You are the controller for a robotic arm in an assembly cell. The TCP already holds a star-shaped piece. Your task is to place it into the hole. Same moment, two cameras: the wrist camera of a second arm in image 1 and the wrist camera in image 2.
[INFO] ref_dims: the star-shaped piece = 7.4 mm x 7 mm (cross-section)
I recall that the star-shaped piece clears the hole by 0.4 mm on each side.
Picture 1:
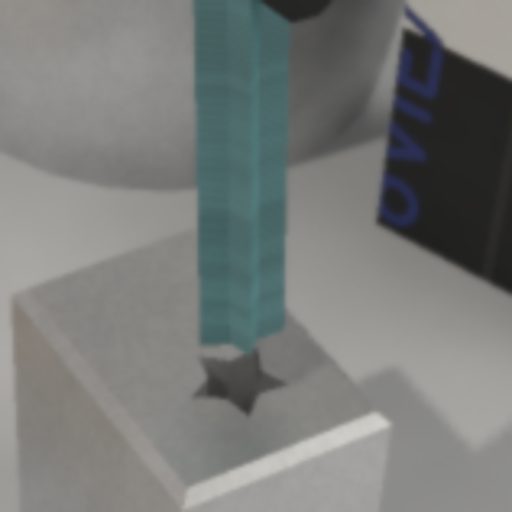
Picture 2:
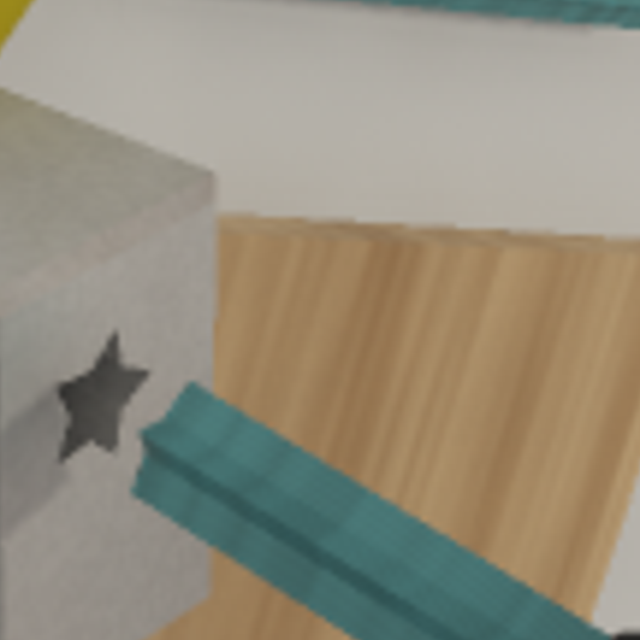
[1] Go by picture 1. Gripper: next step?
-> Tilt the star-shaped piece's back end 4° to the right and 6° nearer to the camera, pivoting on its tip. Then push it straight in.

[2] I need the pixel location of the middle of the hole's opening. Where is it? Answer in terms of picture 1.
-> (236, 380)

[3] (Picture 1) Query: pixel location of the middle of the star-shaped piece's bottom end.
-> (238, 332)

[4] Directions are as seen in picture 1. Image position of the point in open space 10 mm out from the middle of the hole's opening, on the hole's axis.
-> (243, 289)

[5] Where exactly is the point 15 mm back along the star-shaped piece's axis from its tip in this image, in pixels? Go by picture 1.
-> (238, 173)

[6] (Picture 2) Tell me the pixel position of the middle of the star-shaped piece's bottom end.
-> (167, 437)

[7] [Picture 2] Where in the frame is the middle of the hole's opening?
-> (99, 401)

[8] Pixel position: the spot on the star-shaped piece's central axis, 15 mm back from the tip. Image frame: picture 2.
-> (376, 568)

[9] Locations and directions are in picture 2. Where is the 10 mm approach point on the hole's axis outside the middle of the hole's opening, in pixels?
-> (234, 465)

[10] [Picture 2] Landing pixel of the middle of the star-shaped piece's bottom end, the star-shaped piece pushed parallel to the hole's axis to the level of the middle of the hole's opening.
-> (99, 405)

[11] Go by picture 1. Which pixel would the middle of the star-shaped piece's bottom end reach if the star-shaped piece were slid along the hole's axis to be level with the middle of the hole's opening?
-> (235, 378)

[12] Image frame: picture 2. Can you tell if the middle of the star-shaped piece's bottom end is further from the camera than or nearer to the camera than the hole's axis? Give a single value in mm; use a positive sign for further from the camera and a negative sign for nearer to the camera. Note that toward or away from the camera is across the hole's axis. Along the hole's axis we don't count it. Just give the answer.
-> 0.2

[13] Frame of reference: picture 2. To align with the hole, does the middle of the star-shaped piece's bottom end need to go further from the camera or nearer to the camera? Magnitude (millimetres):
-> Nearer, 0.2 mm

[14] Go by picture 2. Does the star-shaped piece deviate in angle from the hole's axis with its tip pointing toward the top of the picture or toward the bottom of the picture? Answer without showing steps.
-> Up

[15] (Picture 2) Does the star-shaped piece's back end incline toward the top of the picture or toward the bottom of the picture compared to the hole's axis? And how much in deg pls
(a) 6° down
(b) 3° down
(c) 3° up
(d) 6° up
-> a
